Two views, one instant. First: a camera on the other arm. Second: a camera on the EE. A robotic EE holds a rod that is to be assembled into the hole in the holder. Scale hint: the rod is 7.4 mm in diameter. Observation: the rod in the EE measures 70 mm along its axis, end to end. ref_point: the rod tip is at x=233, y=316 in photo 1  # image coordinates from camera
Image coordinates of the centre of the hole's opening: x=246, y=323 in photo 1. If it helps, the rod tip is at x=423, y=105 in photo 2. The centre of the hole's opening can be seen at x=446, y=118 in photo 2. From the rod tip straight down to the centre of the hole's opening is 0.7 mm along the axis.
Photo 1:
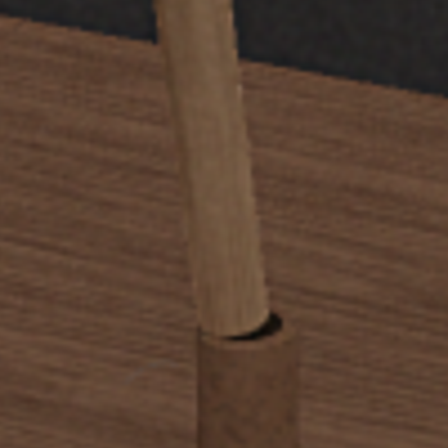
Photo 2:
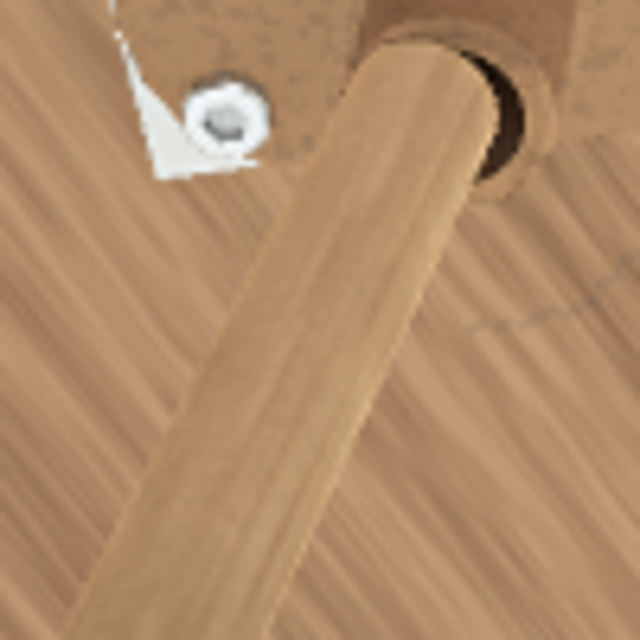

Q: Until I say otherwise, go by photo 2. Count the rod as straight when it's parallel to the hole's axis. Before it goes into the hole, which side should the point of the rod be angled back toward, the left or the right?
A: It should be angled back toward the left.

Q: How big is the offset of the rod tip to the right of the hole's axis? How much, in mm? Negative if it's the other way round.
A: -1.2

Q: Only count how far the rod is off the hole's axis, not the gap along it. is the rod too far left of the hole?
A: yes

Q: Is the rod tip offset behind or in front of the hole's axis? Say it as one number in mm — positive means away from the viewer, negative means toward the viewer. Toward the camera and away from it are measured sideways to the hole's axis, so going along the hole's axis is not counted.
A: -0.8

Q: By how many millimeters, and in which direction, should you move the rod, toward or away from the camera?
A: 0.8 mm away from the camera

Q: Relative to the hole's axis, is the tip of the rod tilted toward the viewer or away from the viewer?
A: toward
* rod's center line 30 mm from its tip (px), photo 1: x=201, y=72
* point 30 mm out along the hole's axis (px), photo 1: x=244, y=61
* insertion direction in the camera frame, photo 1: [-0.07, 0.93, 0.36]
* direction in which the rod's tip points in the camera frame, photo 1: [0.00, 0.87, 0.50]
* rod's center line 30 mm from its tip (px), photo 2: x=224, y=511
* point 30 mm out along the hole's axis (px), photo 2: x=358, y=487
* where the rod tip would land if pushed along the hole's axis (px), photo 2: x=425, y=98
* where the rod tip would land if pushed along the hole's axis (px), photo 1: x=233, y=322
